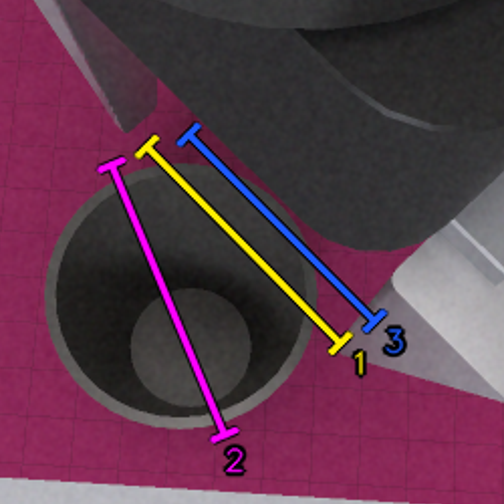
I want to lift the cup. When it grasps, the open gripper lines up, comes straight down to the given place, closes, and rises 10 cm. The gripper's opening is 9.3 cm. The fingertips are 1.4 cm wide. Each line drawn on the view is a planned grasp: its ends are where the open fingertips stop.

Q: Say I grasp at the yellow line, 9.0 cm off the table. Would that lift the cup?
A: No
